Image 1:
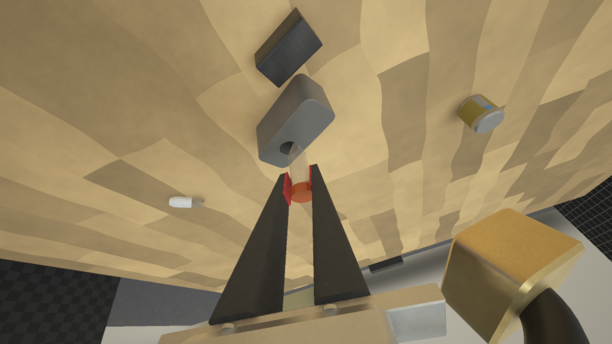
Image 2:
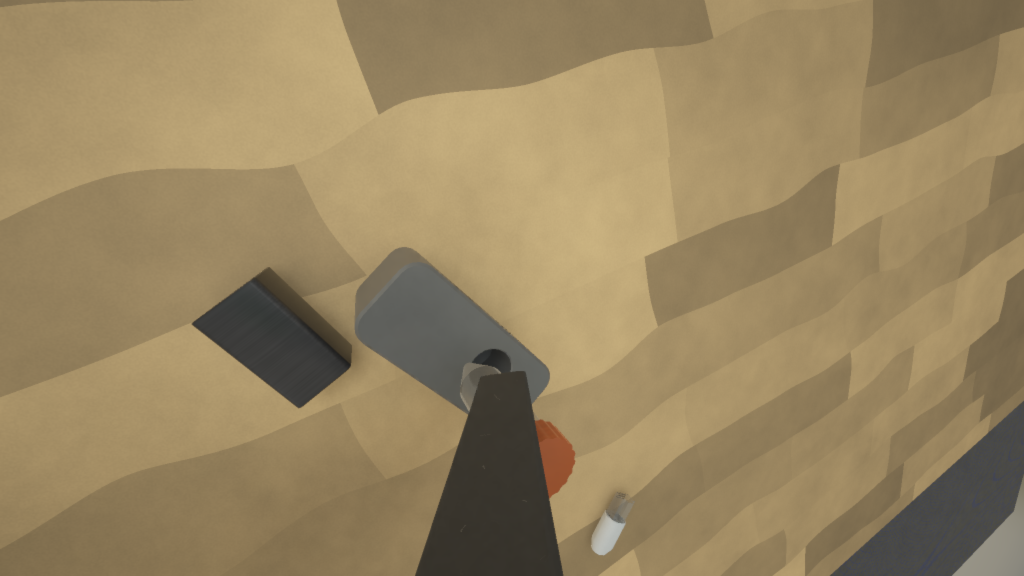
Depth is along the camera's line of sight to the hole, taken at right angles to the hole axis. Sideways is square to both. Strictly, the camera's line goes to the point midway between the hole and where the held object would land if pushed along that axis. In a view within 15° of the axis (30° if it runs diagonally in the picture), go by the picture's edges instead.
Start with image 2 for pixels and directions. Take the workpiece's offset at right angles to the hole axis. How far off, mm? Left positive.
6.2 mm
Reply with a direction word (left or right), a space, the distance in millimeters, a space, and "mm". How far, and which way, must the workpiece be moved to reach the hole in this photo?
right 6.2 mm
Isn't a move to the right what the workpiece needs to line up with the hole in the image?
Yes
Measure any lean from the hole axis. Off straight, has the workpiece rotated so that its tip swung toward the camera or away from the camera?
Toward the camera
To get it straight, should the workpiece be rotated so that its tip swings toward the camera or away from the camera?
Away from the camera
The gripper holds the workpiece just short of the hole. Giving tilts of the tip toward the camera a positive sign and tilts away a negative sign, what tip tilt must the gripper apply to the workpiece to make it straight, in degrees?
-5°
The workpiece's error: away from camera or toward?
Toward the camera.
